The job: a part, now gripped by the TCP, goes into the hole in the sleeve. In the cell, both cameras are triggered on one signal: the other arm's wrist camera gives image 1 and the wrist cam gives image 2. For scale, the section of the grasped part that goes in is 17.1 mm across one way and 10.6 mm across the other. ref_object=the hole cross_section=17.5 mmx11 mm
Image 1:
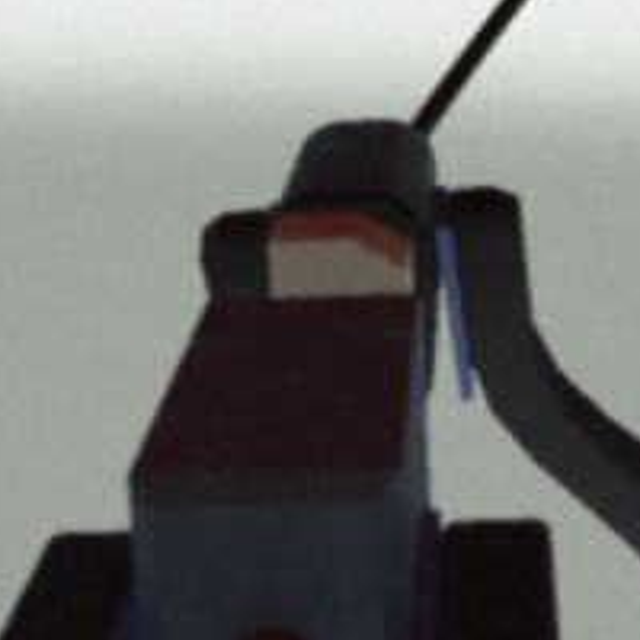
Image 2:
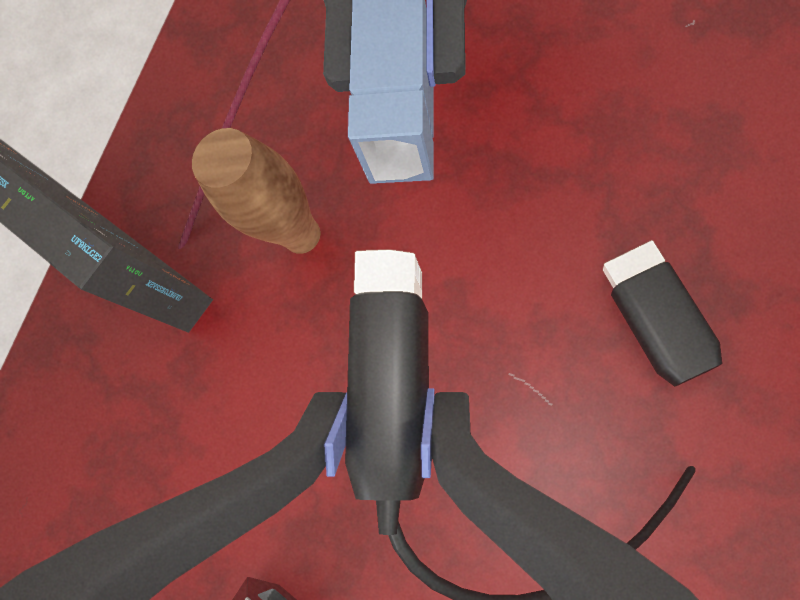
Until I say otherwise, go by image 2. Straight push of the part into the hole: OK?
Yes. It's lined up and straight, so slide it straight in.
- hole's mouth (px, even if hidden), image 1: (323, 441)
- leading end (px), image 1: (342, 343)
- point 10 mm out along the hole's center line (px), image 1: (333, 393)
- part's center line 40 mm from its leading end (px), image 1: (370, 217)
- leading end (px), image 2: (391, 263)
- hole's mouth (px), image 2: (393, 161)
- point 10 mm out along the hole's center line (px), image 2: (392, 206)
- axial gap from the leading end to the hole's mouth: 22.0 mm
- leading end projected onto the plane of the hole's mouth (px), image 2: (393, 161)
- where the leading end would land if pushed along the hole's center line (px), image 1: (321, 441)
